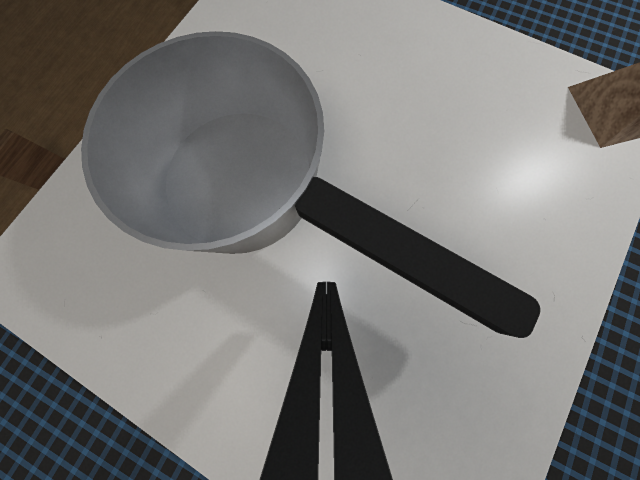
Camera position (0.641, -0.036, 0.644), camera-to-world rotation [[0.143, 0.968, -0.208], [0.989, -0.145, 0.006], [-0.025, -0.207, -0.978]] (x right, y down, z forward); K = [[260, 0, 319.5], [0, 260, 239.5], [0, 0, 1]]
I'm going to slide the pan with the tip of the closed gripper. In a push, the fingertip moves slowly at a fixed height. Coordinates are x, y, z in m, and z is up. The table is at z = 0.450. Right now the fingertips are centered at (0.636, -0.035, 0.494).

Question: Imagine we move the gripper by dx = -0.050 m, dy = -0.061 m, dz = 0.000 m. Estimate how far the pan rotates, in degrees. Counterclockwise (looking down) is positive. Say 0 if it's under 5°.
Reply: -19
